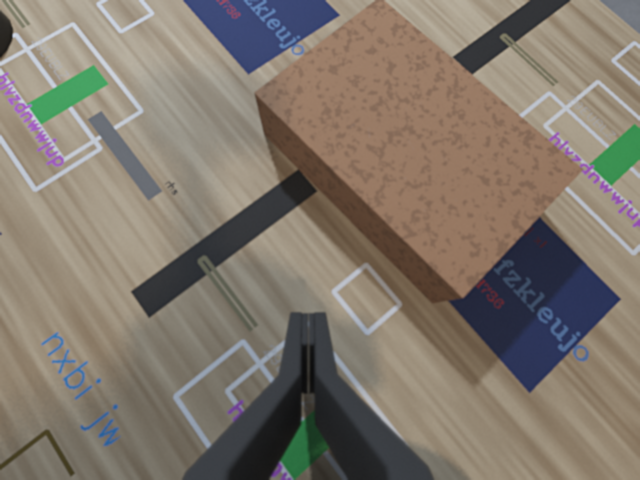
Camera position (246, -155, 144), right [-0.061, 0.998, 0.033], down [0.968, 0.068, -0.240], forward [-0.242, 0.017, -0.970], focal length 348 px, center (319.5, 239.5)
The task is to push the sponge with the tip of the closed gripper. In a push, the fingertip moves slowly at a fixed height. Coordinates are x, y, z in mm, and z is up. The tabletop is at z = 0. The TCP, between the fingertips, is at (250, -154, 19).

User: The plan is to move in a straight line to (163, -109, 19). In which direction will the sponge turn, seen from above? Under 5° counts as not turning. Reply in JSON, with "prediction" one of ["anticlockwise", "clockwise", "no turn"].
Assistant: {"prediction": "anticlockwise"}

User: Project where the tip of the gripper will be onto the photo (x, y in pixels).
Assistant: (434, 125)
